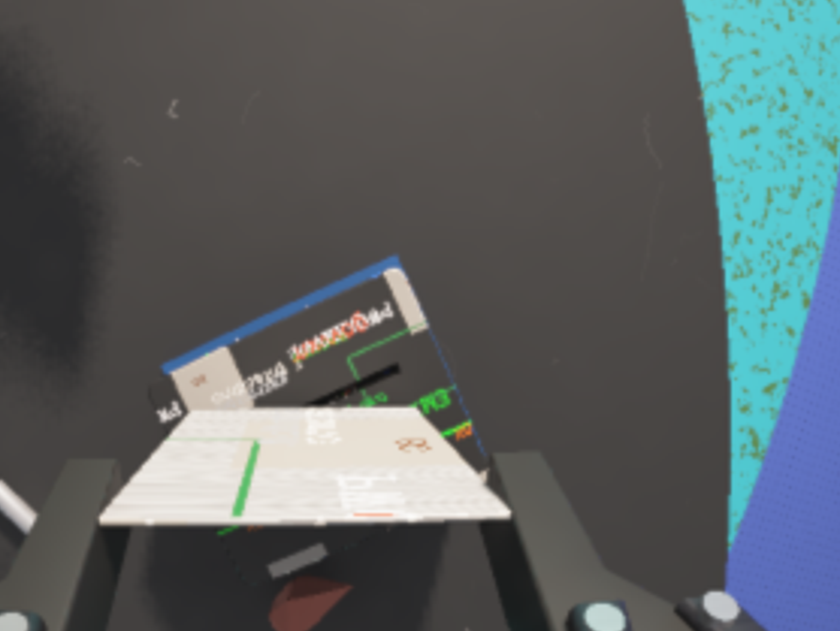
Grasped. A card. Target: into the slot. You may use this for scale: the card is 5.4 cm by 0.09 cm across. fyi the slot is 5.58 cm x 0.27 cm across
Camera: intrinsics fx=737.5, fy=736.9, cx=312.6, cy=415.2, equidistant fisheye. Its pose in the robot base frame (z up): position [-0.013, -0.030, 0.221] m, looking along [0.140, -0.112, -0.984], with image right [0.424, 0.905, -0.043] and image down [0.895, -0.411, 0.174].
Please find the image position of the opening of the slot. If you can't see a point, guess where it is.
(297, 413)
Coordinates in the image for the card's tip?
(303, 410)
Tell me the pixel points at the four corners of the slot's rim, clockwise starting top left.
(197, 453), (397, 362), (401, 372), (202, 462)
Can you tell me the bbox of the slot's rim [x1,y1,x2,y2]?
[197, 362, 401, 462]
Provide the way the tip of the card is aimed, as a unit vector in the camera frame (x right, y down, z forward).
[-0.02, -0.17, 0.99]
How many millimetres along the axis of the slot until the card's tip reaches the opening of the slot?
Hard to tell when looking along the axis: roughly 0 to 15 mm. A side view would help.
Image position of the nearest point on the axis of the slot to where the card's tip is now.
(296, 417)
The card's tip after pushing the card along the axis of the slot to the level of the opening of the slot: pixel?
(304, 406)
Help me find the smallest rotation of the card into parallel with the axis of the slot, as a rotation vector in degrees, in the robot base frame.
[3, -1, 0]
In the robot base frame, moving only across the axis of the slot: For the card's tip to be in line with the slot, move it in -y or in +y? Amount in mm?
-y, 2.3 mm
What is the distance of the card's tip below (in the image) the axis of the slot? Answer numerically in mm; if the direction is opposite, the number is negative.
-1.8
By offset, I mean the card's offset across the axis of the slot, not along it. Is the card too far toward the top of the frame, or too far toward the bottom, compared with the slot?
Too far toward the top
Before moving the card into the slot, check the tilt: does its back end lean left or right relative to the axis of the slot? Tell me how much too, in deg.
Right, 3°
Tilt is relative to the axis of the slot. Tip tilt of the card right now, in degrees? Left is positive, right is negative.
+3°
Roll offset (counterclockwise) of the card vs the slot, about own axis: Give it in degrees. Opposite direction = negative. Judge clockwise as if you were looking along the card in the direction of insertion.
-24
